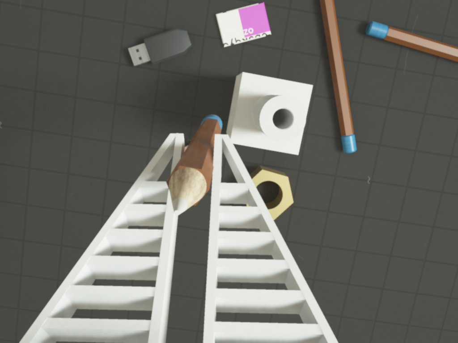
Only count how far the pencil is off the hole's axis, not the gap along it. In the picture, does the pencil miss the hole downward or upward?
It misses downward in the picture.

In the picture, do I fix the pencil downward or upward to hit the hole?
Fix it upward in the picture.

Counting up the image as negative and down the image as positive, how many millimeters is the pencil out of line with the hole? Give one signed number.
+2 mm

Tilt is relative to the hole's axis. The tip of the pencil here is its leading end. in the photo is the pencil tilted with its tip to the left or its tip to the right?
right

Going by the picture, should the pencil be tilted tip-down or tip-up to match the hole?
tip-down

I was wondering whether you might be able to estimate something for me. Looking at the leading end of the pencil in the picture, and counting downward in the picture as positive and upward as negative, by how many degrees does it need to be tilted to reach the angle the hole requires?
+2°

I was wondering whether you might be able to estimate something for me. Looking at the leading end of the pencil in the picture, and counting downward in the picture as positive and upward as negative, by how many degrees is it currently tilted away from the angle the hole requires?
-2°

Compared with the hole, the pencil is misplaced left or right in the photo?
Left

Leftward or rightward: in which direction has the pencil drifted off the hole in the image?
Leftward

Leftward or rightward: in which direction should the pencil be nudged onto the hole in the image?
Rightward
